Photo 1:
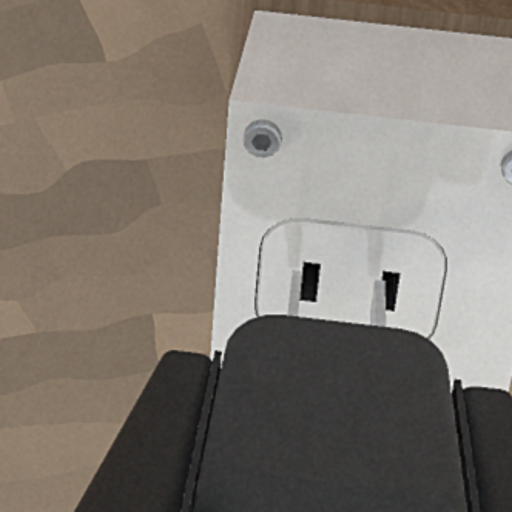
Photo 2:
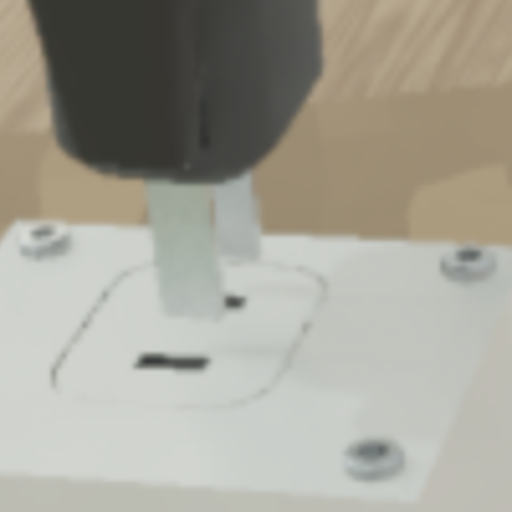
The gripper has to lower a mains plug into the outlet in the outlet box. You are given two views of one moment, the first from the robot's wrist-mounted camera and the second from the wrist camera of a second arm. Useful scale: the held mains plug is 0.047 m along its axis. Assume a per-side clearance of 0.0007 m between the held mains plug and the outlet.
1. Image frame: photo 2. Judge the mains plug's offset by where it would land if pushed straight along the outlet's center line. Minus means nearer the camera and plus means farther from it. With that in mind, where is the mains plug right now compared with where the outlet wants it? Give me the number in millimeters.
+1 mm
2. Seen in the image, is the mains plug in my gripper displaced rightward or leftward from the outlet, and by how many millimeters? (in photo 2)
Rightward, 3 mm
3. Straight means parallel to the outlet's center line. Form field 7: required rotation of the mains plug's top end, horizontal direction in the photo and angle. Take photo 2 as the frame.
Left, 3°
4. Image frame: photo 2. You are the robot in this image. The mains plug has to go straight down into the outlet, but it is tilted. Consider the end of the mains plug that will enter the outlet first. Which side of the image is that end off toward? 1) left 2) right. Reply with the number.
1
